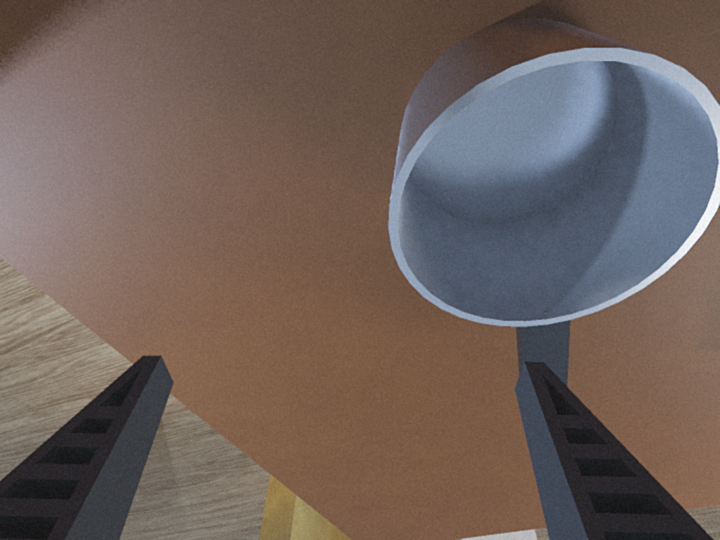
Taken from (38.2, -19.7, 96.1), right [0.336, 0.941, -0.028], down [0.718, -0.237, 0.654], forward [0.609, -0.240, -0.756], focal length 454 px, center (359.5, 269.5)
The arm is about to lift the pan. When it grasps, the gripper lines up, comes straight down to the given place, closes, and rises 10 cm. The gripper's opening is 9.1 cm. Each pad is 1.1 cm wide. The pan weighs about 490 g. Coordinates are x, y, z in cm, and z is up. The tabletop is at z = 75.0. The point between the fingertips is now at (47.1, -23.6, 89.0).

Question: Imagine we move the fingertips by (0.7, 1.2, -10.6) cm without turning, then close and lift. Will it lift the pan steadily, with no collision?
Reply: Yes

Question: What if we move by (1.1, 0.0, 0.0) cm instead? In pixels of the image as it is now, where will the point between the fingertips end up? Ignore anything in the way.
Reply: (356, 396)

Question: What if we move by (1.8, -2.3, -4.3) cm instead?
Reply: (307, 315)

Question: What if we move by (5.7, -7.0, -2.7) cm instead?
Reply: (237, 429)

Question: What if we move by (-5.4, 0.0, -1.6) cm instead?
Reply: (253, 161)
